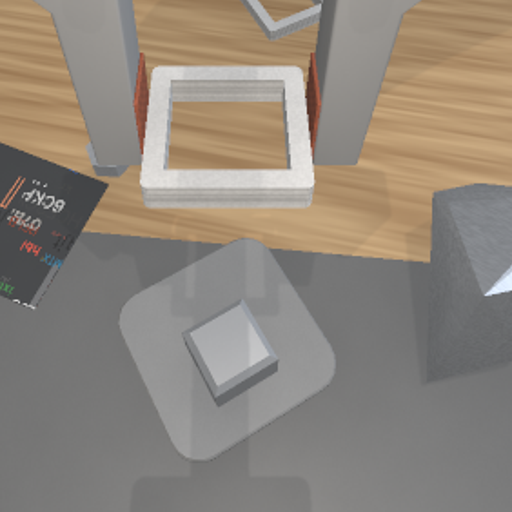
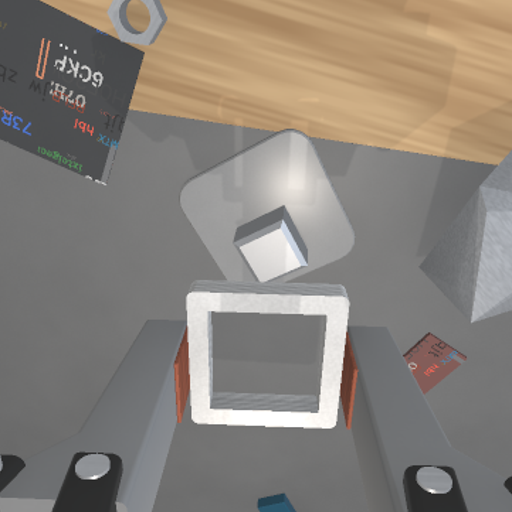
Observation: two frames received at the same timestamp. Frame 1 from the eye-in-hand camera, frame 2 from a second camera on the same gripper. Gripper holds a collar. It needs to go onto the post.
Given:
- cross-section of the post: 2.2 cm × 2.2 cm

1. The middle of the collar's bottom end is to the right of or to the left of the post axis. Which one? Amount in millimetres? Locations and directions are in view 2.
right, 1.7 mm
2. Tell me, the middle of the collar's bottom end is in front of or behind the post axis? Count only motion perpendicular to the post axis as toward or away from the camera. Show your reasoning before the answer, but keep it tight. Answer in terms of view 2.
View 2: leading end at (266, 348), post at (270, 256)
View 1: leading end at (227, 143), post at (229, 344)
Let g be the gap along the axis, d the offset away from view 2's camera, and s the offset to the right in view 2
s ≈ 1.7 mm
In view 2 it looks 21.4 mm out along the axis: 0.45 g + 0.89 d - 0.01 s = 21.4
In view 1 it looks 40.7 mm out along the axis: 0.27 g - 0.94 d - 0.2 s = 40.7
Solving: g = 85.4 mm, d = -19.1 mm
Final answer: in front
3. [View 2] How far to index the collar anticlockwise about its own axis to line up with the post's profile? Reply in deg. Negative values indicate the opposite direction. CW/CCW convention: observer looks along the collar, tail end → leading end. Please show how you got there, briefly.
Across its leading end, its midline runs from (193, 346) to (339, 351)
Matched to the post, that would run from (203, 376) to (332, 319)
So it's rolled about 29° clockwise
Final answer: 29
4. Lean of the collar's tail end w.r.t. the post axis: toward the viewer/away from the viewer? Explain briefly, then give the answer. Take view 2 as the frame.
Leading end at (266, 348)
10 mm back along its center line: (265, 371)
If it were straight, that would be at (263, 376)
The difference has a component of 4.8 px toward the viewer
At about 3.55 px/mm, that's 4.8 / 3.55 = 1.4 mm
Its tail end leans asin(1.4 / 10) = 8° that way, so its leading end points away from the viewer
Final answer: toward
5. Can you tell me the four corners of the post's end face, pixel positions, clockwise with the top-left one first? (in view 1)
(189, 333), (239, 304), (269, 355), (217, 386)
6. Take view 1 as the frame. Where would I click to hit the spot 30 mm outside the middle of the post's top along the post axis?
(224, 312)
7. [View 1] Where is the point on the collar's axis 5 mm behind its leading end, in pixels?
(227, 128)
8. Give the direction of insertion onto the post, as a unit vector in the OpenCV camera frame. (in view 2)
[0.08, -0.56, 0.83]
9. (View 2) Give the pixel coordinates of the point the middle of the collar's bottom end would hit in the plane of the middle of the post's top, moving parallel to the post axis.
(279, 210)
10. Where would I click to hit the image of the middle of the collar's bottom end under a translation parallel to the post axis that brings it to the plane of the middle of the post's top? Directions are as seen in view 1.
(238, 282)
